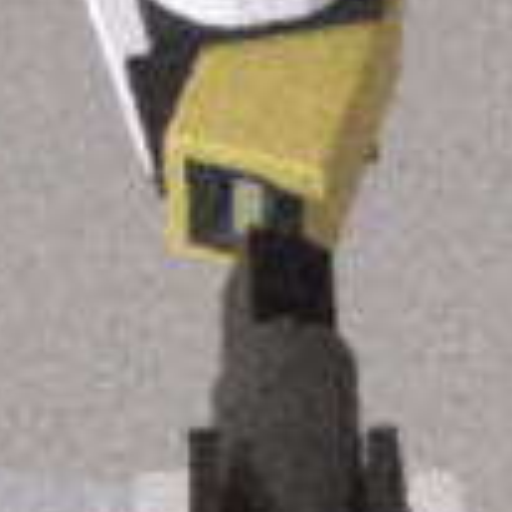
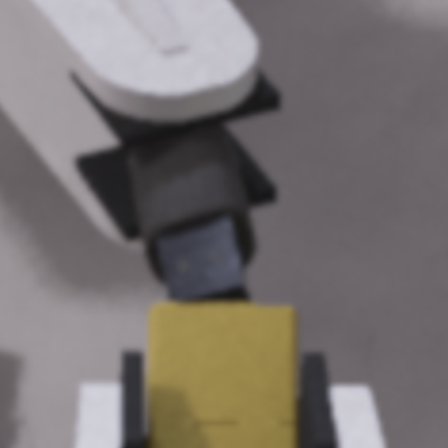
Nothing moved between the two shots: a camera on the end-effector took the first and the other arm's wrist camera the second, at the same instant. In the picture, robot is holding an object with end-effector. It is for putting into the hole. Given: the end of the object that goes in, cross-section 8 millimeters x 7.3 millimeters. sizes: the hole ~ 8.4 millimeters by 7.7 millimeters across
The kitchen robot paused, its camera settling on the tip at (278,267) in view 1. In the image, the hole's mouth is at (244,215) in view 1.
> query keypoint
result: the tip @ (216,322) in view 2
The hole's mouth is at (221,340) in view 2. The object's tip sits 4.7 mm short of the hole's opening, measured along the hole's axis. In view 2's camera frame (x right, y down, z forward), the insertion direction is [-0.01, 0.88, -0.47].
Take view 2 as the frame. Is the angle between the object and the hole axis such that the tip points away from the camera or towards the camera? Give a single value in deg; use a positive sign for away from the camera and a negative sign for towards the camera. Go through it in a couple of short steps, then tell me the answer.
Tip at (216,322)
30 mm back along its center line: (181,154)
If it were straight, that would be at (218,89)
The difference has a component of 52.8 px away from the camera
At about 5.7 px/mm, that's 52.8 / 5.7 = 9.3 mm
Its back end leans asin(9.3 / 30) = 18° that way, so its tip points towards the camera
Answer: -18
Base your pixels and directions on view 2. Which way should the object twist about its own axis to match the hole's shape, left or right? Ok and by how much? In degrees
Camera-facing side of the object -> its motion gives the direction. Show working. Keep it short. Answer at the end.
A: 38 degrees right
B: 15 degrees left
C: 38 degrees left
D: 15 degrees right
Across its tip, its midline runs from (178,333) to (253,311)
Matched to the hole, that would run from (177,325) to (254,319)
So it's rolled about 15° left
Answer: D
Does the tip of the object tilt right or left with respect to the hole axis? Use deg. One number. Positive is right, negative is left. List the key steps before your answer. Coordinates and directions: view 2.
Tip at (216,322)
30 mm back along its center line: (181,154)
If it were straight, that would be at (218,89)
The difference has a component of 37.1 px left
At about 8.91 px/mm, that's 37.1 / 8.91 = 4.2 mm
Its back end leans asin(4.2 / 30) = 8° that way, so its tip points right
Answer: 8
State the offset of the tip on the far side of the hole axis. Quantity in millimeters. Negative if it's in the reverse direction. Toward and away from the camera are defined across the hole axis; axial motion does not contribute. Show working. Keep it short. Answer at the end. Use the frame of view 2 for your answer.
View 2: tip at (216,322), hole at (221,340)
View 1: tip at (278,267), hole at (244,215)
Let g be the gap along the axis, d the offset away from view 2's camera, and s the offset to the right in view 2
s ≈ -0.6 mm
In view 2 it looks 1.8 mm out along the axis: 0.85 g - 0.53 d = 1.8
In view 1 it looks 4.0 mm across the axis (right is positive): 0.97 d + 0.22 s = 4.0
Solving: g = 4.8 mm, d = 4.3 mm
Answer: 4.3
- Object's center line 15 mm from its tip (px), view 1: (284,403)
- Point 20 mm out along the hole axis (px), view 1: (167,406)
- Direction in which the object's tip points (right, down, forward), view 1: [-0.02, -0.77, 0.64]
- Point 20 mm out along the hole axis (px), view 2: (223,175)
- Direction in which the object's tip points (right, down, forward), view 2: [0.13, 0.69, -0.71]
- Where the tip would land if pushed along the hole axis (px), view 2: (215,362)
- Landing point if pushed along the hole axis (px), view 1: (295,223)
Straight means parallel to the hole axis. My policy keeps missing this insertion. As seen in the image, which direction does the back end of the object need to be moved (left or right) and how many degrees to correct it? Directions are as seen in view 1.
Left, 16 degrees
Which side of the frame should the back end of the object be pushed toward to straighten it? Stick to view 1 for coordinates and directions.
Left
